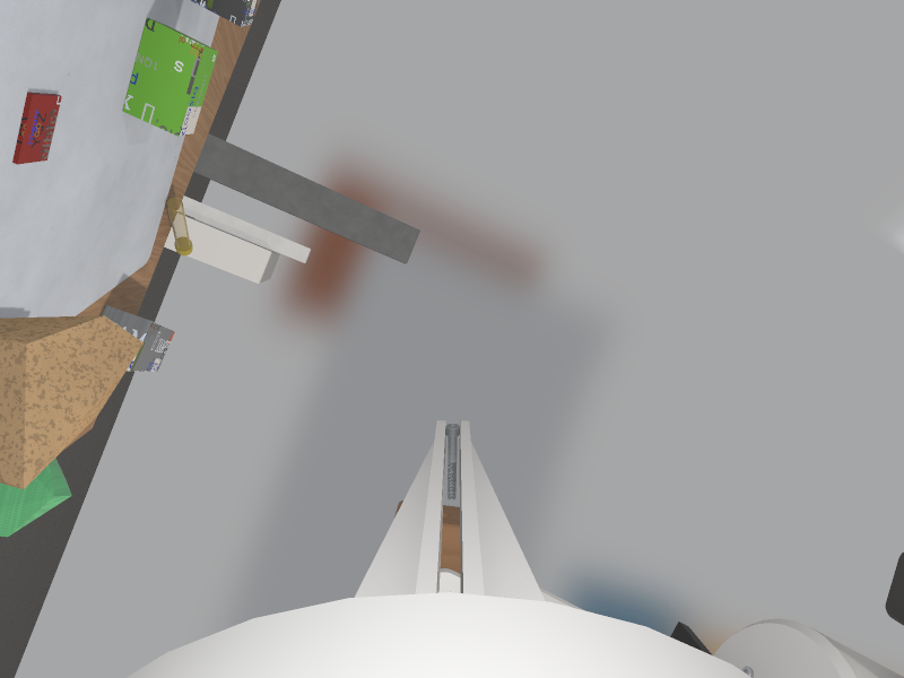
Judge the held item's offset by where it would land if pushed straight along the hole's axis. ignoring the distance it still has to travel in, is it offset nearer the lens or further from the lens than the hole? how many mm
nearer the lens, 3.1 mm

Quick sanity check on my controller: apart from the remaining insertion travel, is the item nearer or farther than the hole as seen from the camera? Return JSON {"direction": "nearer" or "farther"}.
{"direction": "nearer"}

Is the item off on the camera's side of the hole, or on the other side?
the camera's side

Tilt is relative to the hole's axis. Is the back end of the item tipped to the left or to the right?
left

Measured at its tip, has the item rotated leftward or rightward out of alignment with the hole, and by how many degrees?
Rightward, 6°

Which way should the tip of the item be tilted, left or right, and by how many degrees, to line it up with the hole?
Left, 6 degrees

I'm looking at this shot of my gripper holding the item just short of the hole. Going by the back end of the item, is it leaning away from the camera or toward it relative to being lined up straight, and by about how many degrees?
Toward the camera, 13°

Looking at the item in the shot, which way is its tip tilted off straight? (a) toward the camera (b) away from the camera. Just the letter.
b

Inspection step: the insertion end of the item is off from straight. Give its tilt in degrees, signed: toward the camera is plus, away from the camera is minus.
-13°

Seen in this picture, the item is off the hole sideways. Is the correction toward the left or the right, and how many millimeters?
Toward the left, 1.5 mm

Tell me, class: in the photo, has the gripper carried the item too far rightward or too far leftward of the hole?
It has carried it too far rightward.

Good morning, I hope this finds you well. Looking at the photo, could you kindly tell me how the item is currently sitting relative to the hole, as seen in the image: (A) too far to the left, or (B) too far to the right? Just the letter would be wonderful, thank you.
B
